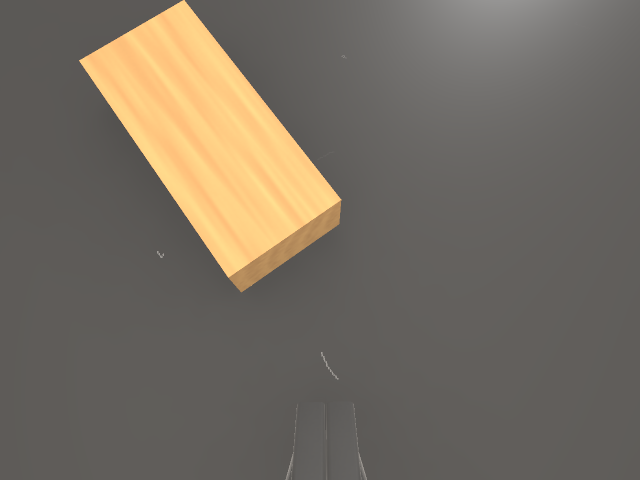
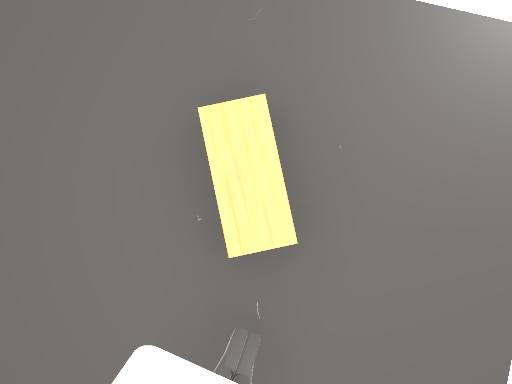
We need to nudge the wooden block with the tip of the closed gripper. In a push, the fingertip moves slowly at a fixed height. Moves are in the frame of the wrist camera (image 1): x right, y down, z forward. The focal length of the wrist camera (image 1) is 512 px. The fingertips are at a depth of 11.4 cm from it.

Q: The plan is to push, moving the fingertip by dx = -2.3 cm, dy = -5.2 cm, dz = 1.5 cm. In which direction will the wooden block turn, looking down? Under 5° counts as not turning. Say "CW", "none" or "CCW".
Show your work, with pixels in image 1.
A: The push goes from (325, 425) to (234, 197).
In image 1, it goes mostly up.
The center of mass is at (212, 144).
The push's line passes through the center of mass.
Pushing up, through the center of mass, slides it with almost no turn.
Answer: none
